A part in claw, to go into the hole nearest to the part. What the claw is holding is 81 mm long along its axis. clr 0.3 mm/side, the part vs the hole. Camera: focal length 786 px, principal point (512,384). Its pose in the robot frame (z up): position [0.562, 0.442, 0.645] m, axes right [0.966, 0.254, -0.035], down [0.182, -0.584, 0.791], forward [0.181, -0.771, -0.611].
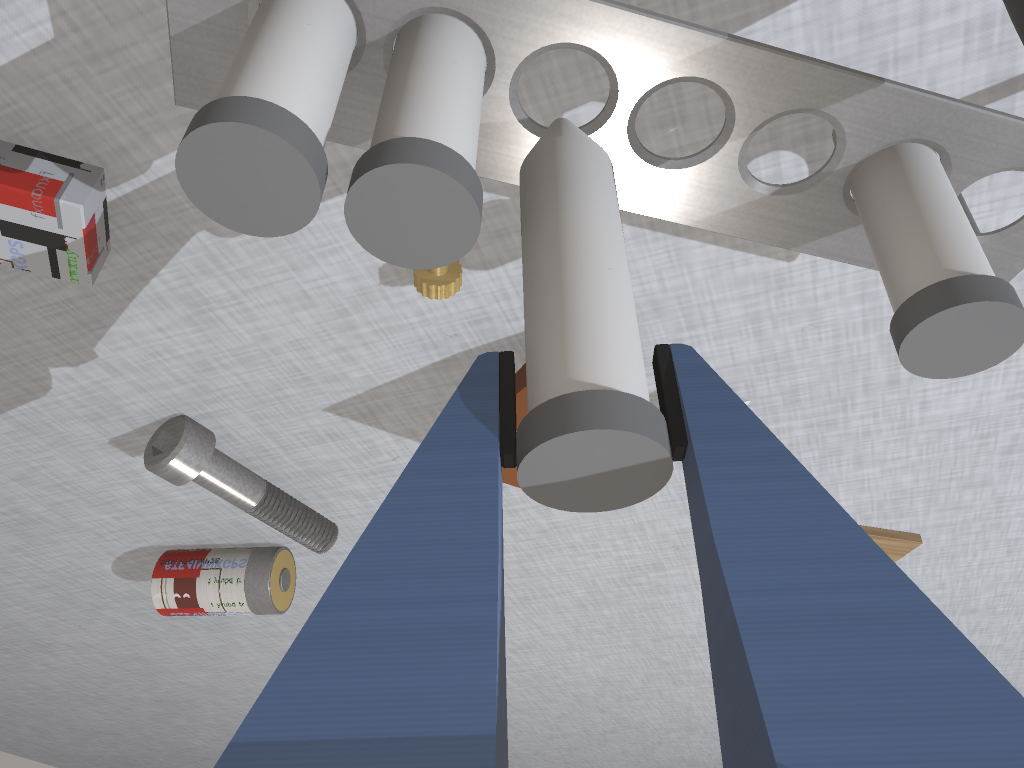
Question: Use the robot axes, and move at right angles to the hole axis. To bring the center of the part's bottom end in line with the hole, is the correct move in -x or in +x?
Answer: -x
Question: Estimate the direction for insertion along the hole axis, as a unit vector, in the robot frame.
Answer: [0.00, 0.00, -1.00]
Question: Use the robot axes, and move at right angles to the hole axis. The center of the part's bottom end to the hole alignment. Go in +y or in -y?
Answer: +y
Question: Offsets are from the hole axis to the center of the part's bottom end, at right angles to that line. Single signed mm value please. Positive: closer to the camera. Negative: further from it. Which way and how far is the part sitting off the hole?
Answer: -5.8
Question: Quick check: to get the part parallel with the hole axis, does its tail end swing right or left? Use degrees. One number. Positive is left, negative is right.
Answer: 3
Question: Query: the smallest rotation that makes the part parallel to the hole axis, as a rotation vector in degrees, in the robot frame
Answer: [2, -3, 0]
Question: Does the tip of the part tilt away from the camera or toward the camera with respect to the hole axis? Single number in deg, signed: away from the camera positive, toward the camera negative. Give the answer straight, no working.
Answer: 1
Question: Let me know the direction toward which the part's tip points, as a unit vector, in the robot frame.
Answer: [-0.05, -0.03, -1.00]
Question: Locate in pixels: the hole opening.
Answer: (563,94)
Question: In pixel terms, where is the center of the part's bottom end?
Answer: (561,127)
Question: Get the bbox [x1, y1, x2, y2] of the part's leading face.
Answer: [550, 117, 572, 136]
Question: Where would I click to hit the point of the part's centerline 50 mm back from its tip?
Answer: (578,309)
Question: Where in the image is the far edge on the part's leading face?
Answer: (561,137)
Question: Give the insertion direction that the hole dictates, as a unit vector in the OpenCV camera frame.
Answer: [0.03, -0.79, 0.61]
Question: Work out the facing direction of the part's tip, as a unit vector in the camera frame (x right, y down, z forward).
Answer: [-0.02, -0.78, 0.62]
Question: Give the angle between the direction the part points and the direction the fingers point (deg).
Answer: 0°
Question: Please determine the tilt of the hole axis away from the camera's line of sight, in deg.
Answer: 32°
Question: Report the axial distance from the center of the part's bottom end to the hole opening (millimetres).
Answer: 2.2 mm
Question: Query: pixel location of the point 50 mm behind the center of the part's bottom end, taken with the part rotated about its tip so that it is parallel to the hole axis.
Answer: (562,312)
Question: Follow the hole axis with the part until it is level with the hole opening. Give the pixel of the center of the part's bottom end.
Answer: (561,120)
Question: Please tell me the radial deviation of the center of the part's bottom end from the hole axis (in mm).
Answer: 5.8 mm
